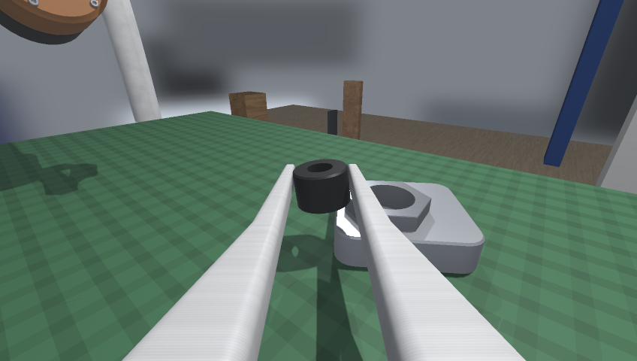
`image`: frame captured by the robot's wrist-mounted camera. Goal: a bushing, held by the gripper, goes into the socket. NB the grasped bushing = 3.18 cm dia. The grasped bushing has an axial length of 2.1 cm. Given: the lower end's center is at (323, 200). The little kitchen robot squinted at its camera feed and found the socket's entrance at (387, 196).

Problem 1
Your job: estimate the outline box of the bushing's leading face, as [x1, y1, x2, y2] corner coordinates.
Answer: [297, 189, 350, 213]
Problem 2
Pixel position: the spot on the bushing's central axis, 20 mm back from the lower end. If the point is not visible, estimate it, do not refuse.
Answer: (319, 169)
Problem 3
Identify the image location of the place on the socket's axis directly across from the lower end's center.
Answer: (388, 190)
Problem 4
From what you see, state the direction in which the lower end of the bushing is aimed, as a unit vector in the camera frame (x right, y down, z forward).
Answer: [0.11, 0.92, 0.37]
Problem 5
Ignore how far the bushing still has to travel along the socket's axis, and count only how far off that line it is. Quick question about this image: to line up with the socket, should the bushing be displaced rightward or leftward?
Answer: It should be displaced rightward.
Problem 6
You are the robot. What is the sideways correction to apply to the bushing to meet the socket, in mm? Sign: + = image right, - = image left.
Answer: +39.0 mm
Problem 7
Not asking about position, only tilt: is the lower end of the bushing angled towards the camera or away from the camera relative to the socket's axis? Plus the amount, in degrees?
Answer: towards, 1°
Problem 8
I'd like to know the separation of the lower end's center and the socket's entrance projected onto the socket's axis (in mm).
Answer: 3.7 mm
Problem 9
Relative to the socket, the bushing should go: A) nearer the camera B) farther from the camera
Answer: B
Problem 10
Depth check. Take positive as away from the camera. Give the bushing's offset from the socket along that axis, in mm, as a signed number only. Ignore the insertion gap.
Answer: -17.9
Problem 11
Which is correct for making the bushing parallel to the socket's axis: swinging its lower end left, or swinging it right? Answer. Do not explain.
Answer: left
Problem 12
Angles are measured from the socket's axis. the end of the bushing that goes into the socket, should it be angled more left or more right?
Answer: left
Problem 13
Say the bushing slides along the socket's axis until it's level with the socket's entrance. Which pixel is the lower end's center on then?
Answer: (323, 205)
